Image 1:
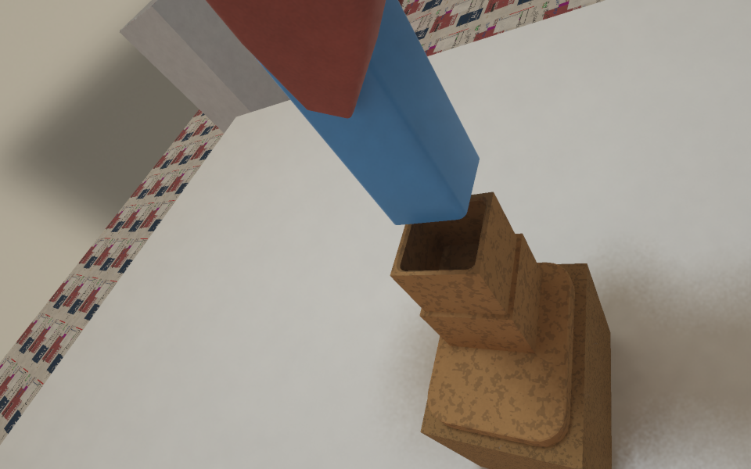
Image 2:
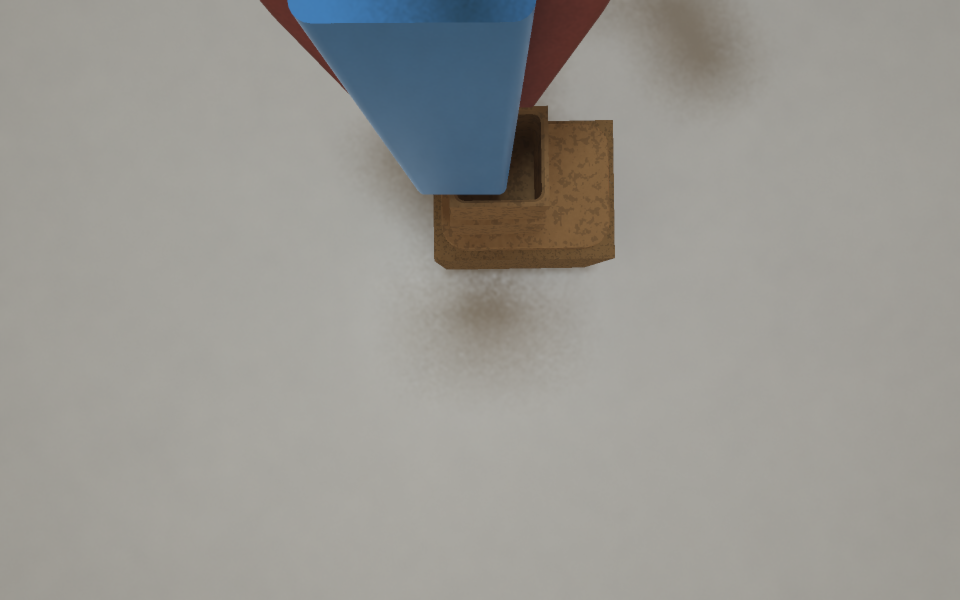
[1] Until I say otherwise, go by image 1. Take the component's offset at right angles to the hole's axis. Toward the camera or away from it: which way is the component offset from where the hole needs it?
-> Away
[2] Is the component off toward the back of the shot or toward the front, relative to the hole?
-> Toward the back
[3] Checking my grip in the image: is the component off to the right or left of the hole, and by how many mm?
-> Right, 7.3 mm
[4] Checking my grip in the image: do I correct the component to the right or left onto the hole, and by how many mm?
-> Left, 7.3 mm
